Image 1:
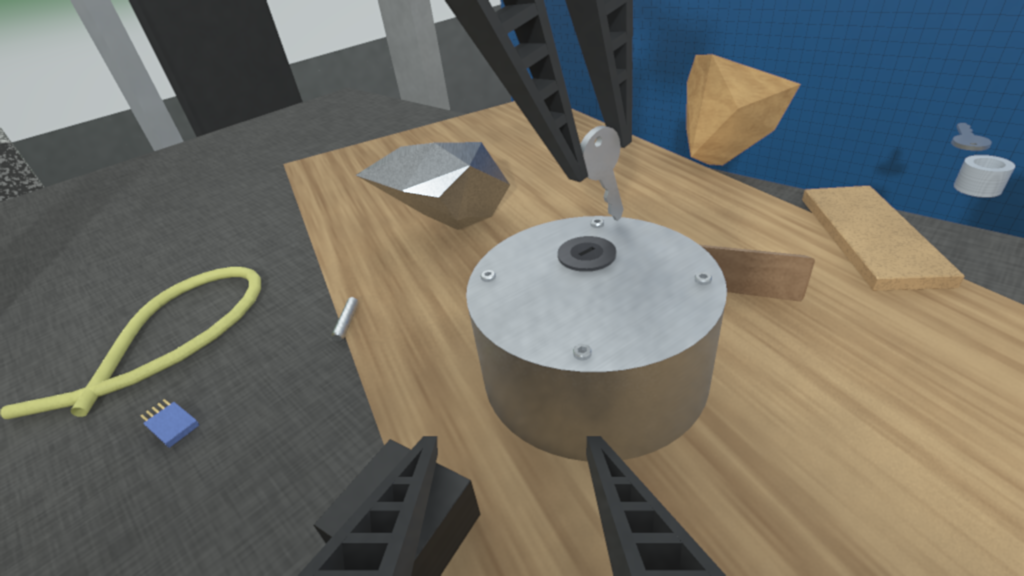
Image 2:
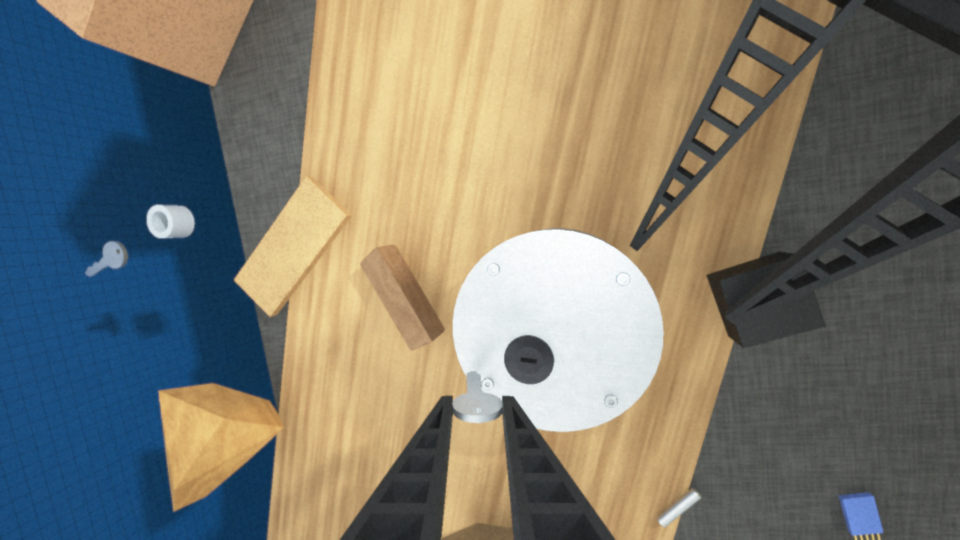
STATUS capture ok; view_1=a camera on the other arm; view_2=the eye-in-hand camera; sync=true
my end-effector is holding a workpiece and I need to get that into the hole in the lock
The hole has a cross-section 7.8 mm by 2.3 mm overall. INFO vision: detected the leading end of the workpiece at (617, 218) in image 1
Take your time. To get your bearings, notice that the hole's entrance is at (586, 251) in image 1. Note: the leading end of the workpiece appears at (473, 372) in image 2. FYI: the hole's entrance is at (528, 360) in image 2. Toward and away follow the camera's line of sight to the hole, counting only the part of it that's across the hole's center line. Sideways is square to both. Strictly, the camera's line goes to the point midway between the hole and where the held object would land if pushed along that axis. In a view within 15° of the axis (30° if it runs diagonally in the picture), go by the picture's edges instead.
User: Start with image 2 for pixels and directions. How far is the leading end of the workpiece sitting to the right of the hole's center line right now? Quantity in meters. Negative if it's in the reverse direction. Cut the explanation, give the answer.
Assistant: -0.021

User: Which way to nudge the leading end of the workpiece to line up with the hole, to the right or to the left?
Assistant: Right
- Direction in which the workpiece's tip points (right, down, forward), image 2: [-0.05, -0.16, 0.99]
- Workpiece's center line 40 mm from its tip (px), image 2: (478, 411)

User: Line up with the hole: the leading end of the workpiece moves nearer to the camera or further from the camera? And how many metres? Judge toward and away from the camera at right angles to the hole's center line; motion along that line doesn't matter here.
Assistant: Nearer, 0.019 m
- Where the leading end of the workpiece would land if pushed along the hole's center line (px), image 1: (617, 219)
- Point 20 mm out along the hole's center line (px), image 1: (585, 208)

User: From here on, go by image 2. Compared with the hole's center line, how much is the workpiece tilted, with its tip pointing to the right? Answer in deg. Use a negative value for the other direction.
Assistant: -16
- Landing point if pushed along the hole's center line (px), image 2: (473, 372)
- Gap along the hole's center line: 0.000 m
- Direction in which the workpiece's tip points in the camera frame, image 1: [0.35, 0.64, 0.68]
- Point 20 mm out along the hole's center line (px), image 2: (523, 376)
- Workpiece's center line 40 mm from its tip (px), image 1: (596, 144)

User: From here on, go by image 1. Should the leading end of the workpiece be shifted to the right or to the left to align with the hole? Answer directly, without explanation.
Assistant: Left

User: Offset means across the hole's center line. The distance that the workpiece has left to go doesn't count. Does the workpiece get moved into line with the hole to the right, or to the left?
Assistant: left
